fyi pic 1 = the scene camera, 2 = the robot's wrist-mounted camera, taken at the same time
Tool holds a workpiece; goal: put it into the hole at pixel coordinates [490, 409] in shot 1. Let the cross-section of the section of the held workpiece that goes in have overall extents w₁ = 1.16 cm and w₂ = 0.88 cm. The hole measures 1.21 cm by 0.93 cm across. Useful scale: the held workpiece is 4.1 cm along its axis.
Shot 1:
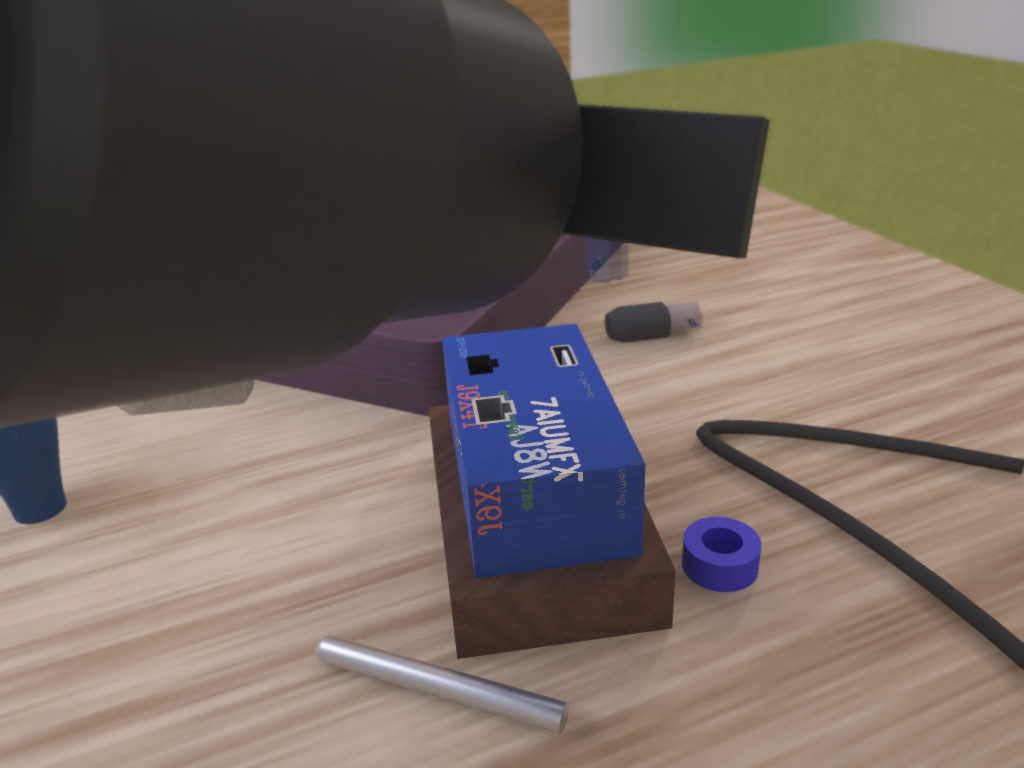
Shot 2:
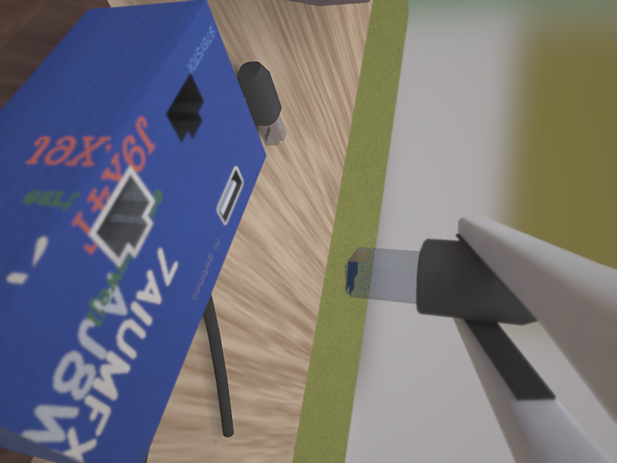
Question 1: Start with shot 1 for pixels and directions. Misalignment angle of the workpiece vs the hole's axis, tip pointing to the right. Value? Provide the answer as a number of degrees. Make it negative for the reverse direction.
1
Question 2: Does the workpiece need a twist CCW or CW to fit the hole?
It needs a 37° twist CCW.
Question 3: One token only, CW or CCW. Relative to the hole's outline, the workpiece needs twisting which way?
CCW
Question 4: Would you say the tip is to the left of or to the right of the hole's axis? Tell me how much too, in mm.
33 mm right
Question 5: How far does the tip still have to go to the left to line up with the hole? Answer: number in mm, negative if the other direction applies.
33
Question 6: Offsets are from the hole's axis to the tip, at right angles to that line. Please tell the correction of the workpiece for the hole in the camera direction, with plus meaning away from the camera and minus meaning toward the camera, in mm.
-22 mm
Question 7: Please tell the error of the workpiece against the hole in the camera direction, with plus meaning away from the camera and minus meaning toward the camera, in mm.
+22 mm
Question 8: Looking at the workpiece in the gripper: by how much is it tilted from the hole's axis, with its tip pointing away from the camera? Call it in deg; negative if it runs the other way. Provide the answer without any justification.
0
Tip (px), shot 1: [606, 275]
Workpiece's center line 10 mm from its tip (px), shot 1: [606, 241]
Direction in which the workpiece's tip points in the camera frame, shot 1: [0.07, 0.87, 0.50]
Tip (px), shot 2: [351, 269]
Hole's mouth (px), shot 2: [124, 216]
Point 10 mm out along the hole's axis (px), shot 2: [177, 220]
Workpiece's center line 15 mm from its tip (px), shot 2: [421, 275]
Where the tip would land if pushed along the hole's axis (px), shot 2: [231, 257]
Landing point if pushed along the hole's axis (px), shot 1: [606, 367]
